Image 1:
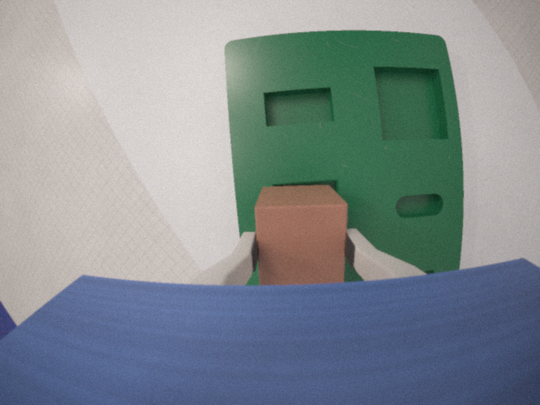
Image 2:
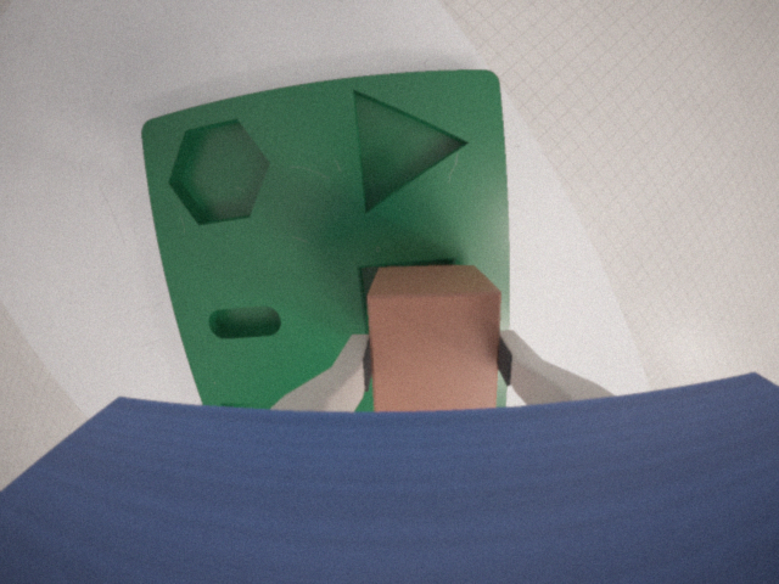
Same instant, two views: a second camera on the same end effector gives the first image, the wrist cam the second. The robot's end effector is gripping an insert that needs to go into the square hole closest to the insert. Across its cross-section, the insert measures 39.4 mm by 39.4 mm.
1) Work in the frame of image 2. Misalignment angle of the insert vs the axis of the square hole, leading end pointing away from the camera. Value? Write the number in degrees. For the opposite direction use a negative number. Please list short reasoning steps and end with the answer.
If it were straight, the insert would be seen about 22° from end-on
It's seen about 16° from end-on
Its rear end leans 22 - 16 = 6° toward the camera, so its leading end points away from the camera
Final answer: +6
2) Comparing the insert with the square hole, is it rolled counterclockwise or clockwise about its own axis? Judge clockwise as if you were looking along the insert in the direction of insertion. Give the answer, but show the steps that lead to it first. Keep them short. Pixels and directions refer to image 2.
Across its leading end, its midline runs from (383, 312) to (471, 310)
Matched to the square hole, that would run from (383, 315) to (471, 308)
So it's rolled about 3° clockwise
Final answer: clockwise
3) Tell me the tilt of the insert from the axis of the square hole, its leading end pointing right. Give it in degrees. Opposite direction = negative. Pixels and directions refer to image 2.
+2
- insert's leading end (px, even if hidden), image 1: (296, 217)
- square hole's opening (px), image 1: (307, 214)
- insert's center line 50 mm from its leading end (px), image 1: (301, 248)
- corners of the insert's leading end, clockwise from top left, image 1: (264, 187), (327, 186), (326, 244), (267, 246)
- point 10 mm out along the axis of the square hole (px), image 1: (308, 217)
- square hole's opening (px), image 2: (410, 308)
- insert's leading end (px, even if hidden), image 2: (427, 311)
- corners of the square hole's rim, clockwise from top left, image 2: (359, 268), (453, 259), (456, 344), (369, 352)
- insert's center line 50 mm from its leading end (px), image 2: (435, 356)
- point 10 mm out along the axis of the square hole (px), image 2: (411, 316)
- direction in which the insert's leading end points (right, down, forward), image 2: [0.04, -0.22, 0.97]
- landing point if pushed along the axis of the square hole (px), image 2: (426, 306)
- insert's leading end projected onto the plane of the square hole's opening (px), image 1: (296, 215)
